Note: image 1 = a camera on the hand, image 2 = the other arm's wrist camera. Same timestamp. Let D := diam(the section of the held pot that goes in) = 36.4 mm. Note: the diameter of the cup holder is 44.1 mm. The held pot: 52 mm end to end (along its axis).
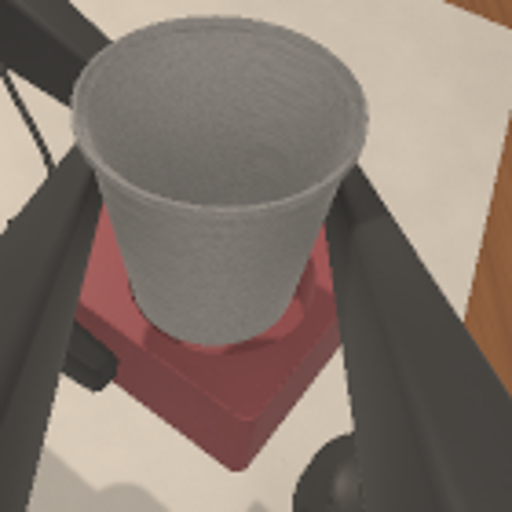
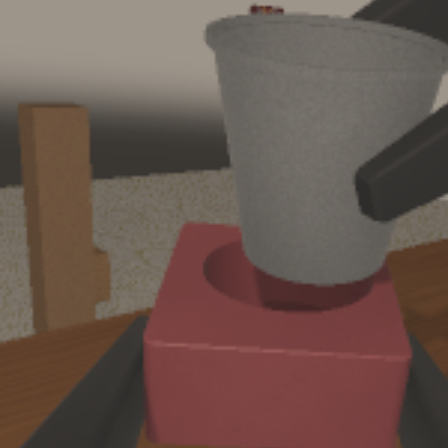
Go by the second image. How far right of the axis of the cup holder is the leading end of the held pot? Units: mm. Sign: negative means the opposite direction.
5.9
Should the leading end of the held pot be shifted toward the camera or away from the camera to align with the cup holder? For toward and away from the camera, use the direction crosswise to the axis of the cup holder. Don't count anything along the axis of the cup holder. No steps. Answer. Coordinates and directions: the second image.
Toward
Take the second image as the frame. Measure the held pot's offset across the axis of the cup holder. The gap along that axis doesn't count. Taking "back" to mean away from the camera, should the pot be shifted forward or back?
forward
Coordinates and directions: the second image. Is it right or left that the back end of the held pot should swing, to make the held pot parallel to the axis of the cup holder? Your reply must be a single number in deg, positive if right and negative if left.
1
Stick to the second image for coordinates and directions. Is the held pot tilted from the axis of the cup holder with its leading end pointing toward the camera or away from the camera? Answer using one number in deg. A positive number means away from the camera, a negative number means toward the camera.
4
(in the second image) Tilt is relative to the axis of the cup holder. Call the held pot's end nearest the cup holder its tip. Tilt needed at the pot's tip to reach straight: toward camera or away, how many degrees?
Toward, 4°
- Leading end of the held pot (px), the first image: (214, 276)
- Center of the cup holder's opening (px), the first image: (223, 270)
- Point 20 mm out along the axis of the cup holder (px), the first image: (229, 217)
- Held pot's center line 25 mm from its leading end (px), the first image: (217, 200)
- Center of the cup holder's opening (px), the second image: (289, 270)
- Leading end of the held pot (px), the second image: (314, 249)
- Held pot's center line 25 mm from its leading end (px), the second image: (322, 155)
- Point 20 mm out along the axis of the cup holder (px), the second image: (295, 197)
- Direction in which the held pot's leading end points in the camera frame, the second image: [-0.10, 0.84, 0.53]
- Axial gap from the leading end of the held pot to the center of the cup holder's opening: 5.9 mm
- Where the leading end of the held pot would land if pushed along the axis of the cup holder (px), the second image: (312, 269)
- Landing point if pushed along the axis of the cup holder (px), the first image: (212, 291)
